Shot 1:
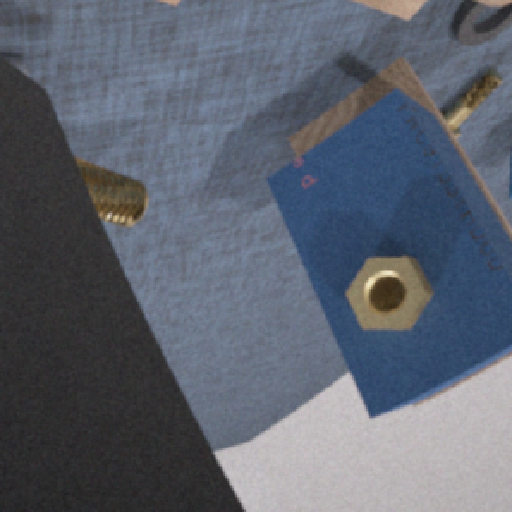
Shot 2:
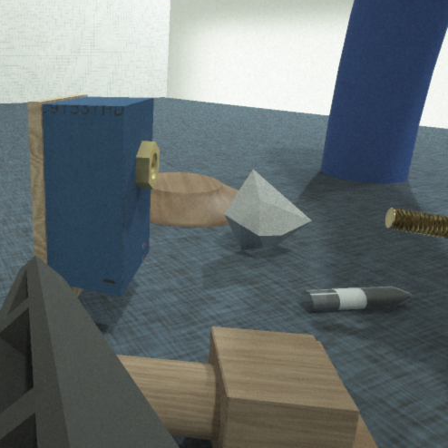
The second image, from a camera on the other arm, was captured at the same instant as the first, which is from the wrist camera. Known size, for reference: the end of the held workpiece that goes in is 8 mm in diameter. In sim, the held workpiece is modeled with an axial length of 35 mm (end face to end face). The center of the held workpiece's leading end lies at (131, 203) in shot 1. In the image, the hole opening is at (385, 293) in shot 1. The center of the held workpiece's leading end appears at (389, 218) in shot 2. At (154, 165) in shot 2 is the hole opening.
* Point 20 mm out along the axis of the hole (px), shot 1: (351, 291)
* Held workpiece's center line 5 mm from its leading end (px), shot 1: (107, 195)
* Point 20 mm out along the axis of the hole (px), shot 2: (202, 169)
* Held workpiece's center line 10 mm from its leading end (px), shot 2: (422, 223)
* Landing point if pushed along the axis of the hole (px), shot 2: (154, 193)
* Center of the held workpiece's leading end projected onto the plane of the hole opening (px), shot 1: (359, 254)
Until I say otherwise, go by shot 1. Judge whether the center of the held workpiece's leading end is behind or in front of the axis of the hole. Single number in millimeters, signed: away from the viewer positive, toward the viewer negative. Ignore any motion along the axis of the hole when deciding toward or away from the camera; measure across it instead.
8.7
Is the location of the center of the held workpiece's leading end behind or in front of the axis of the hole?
Behind
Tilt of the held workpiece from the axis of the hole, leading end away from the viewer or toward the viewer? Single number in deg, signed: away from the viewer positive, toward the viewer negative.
-4
